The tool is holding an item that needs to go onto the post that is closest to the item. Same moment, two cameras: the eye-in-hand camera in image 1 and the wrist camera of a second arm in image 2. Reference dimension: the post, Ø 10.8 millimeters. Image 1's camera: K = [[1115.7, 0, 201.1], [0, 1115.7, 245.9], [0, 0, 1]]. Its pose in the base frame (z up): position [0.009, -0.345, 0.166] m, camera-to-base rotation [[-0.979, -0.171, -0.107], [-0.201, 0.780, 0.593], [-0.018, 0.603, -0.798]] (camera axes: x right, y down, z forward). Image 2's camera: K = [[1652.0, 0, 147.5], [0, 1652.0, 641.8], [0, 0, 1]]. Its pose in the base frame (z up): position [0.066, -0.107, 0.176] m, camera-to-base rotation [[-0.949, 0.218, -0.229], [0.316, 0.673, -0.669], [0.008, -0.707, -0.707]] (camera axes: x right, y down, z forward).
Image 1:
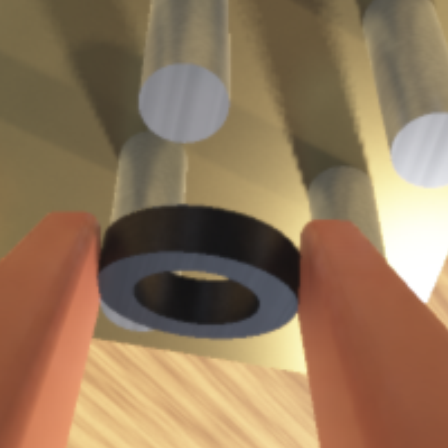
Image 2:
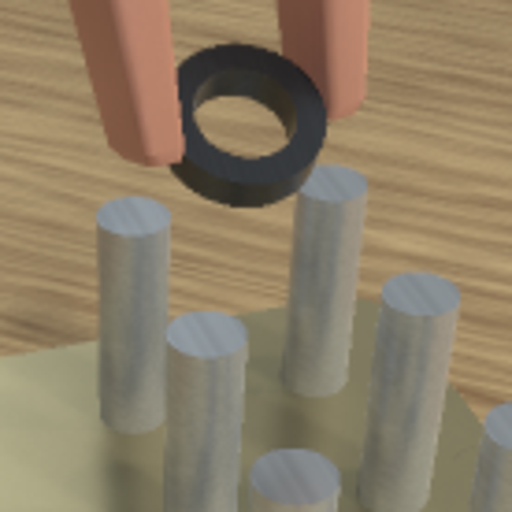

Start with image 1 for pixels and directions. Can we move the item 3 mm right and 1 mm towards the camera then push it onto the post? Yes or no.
No. That move goes the wrong way. Swing the item's rear end 4.5° right and 26.1° towards the camera, pivoting on its leading end. Move the item 3 mm left and 1 mm towards the camera. Then push it straight on.
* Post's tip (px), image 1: (183, 104)
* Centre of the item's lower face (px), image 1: (202, 252)
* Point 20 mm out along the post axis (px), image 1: (178, 199)
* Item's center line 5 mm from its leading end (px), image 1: (196, 297)
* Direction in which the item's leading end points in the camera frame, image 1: [0.11, -0.89, 0.45]
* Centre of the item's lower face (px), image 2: (237, 139)
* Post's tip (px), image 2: (206, 333)
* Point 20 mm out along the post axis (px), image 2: (211, 198)
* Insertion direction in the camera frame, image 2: [-0.01, 0.71, 0.71]
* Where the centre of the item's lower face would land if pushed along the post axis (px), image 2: (227, 331)
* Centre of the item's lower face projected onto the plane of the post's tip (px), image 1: (206, 111)
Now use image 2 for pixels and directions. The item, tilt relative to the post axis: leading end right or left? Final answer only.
Left
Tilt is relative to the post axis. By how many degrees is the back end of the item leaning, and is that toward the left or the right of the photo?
9.0°, toward the right.
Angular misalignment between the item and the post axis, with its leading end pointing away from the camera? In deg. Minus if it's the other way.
25.0
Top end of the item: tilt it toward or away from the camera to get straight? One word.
away
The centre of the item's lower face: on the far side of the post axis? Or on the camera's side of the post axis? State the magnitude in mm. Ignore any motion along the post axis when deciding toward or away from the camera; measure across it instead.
Far side, 1 mm
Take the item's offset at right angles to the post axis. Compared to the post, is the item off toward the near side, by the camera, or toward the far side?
Toward the far side, 1 mm.
